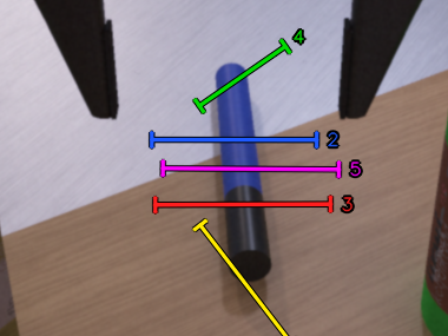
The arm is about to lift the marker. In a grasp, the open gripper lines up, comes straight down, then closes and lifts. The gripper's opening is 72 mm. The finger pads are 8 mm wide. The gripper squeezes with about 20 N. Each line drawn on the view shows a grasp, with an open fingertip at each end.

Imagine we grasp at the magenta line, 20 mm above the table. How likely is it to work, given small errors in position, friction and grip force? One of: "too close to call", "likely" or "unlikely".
unlikely
